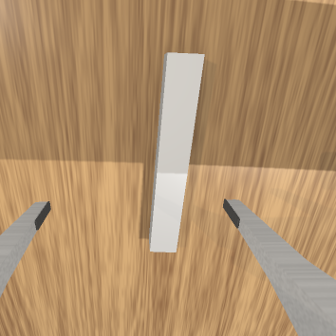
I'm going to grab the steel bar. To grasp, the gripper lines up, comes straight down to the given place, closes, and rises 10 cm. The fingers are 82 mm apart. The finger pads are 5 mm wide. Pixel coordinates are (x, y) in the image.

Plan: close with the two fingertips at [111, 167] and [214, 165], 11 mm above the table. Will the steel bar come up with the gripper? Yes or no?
Yes
